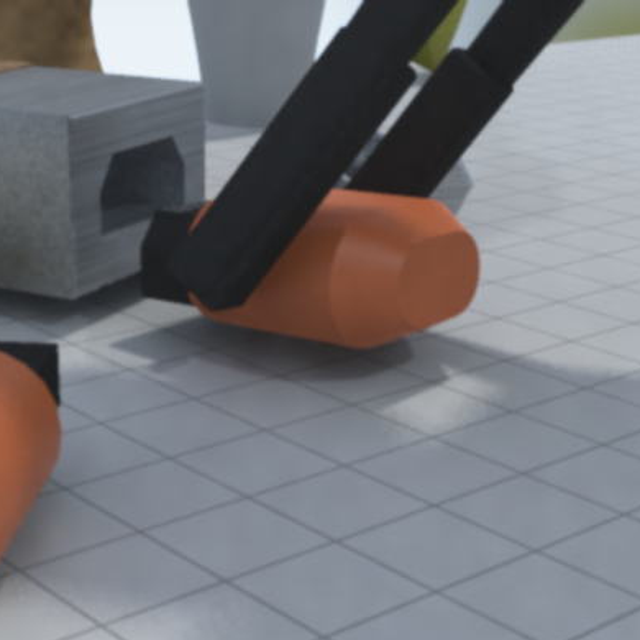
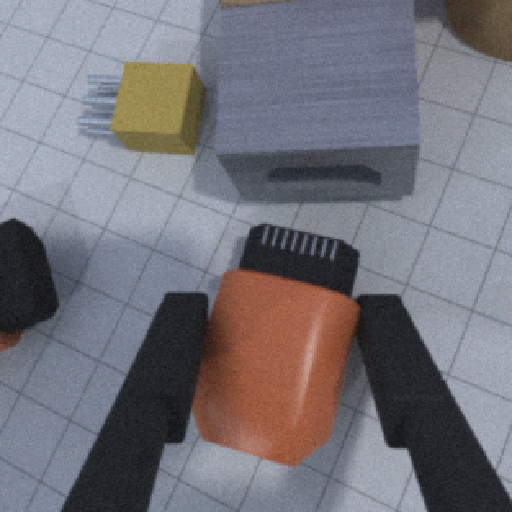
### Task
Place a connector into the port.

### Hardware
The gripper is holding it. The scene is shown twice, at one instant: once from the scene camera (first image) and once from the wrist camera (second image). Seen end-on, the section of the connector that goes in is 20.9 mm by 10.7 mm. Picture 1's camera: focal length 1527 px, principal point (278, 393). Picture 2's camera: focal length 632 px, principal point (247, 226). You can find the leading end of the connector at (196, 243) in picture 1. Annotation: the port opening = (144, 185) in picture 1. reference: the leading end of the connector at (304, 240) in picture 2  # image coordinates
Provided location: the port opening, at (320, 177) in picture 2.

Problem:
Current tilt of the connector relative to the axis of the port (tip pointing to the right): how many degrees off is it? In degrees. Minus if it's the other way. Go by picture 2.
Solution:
14
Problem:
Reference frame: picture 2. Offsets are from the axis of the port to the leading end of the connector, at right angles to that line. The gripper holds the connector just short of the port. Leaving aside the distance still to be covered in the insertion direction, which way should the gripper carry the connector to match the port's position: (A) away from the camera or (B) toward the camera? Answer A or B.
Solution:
B
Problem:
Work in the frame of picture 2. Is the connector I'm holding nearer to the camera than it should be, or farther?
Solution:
It's farther than it should be.
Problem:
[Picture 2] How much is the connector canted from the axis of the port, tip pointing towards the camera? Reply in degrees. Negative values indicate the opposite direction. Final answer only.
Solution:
-2
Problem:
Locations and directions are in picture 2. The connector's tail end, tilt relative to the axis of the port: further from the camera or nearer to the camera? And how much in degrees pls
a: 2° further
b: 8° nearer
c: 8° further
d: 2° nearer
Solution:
d
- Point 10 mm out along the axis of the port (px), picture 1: (208, 193)
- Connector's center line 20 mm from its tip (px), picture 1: (314, 260)
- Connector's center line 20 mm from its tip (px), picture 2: (276, 344)
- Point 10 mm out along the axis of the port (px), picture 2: (320, 230)
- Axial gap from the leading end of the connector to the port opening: 10.1 mm
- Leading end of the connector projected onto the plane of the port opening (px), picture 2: (304, 189)
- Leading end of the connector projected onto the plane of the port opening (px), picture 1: (130, 233)
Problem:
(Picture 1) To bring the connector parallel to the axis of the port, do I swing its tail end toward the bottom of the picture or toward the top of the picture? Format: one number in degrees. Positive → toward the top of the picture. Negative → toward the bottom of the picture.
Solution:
0
